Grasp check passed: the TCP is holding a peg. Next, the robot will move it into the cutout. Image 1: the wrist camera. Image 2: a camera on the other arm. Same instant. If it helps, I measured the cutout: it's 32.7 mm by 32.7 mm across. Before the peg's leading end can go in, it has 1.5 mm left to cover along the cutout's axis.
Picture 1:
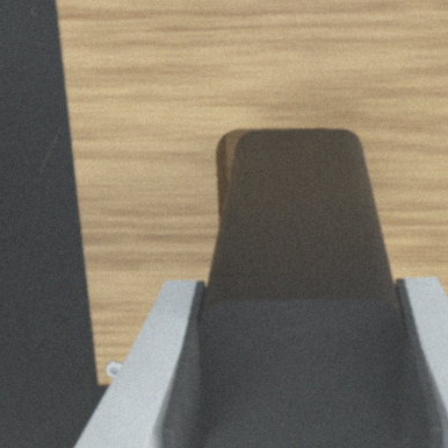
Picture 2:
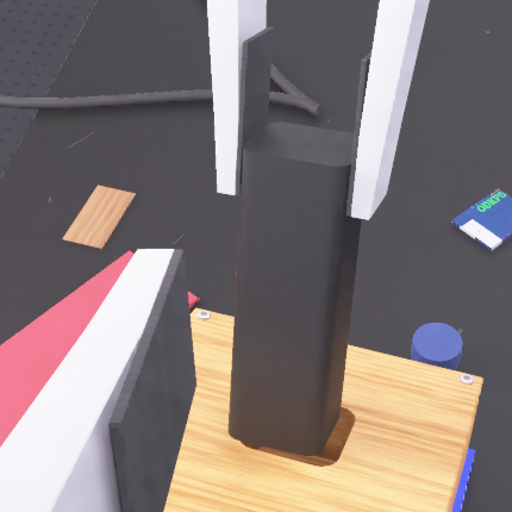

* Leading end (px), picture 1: (299, 190)
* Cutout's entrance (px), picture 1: (282, 193)
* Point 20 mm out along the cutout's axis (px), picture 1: (278, 217)
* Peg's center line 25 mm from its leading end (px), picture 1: (299, 227)
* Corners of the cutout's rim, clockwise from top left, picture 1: (214, 128), (349, 127), (347, 255), (220, 255)
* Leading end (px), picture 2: (285, 422)
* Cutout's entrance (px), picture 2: (298, 427)
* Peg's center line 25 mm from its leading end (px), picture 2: (290, 354)
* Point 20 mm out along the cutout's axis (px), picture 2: (304, 375)
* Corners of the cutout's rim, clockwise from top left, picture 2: (266, 387), (359, 411), (333, 470), (232, 443)
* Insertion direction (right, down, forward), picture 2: [-0.10, 0.86, 0.49]
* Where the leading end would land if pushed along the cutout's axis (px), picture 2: (284, 425)
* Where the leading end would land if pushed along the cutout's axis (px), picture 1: (299, 189)
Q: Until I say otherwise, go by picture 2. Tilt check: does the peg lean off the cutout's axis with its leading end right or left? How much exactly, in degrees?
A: 1° right
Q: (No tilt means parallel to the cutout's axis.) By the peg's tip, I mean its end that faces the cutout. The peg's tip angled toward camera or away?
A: toward
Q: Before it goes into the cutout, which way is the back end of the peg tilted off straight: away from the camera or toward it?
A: The back end is tilted 4° away from the camera.
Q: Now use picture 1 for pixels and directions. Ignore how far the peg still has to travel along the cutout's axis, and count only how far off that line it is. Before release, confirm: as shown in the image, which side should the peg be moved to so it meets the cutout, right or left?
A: Left
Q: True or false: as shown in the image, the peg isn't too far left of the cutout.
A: True
